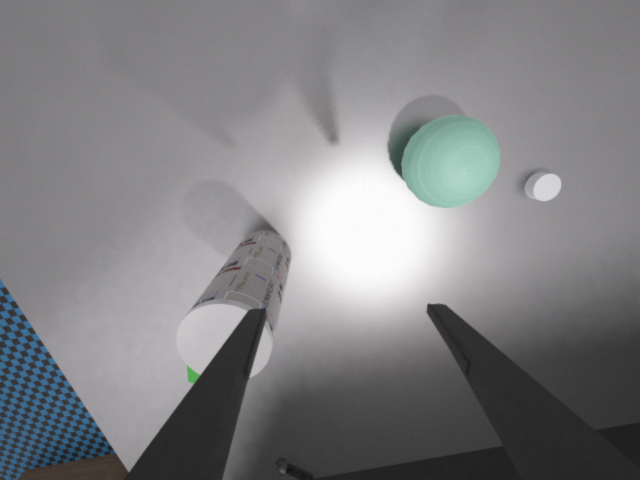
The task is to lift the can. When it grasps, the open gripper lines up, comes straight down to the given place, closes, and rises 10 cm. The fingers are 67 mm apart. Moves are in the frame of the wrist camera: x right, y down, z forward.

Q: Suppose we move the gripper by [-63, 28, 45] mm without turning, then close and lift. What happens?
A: It's held firmly, and lifts cleanly.

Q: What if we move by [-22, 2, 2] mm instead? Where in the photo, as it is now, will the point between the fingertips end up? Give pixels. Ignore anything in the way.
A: [295, 314]

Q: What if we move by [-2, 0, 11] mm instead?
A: [340, 304]

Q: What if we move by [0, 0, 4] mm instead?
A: [345, 307]
